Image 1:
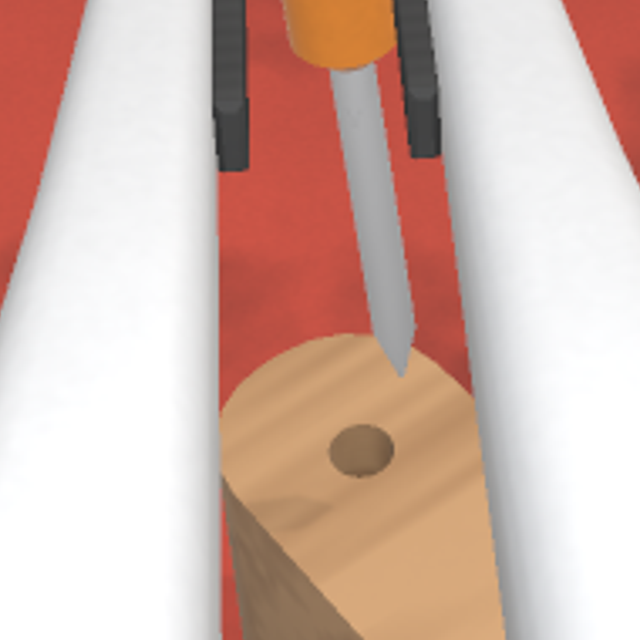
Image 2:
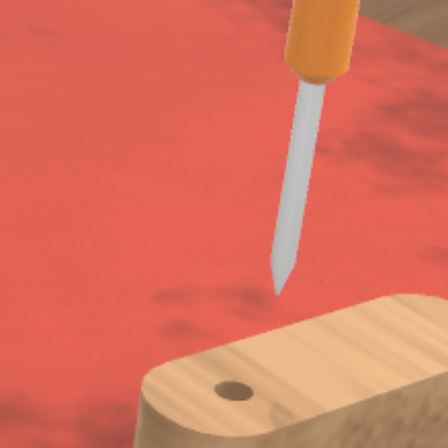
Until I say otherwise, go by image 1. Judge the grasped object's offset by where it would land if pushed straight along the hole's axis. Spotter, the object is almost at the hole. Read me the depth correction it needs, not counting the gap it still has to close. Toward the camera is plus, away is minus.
-4.0 mm
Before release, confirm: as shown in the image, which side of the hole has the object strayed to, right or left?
Right
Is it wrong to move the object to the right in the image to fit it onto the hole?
Yes
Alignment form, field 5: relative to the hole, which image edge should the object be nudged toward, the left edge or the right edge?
Left edge
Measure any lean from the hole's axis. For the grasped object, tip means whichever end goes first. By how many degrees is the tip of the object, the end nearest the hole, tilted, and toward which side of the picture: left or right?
3° to the right
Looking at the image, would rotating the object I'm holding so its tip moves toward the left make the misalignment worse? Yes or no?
No
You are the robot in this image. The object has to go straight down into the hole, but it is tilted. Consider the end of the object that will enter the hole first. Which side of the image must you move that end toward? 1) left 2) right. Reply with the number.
1
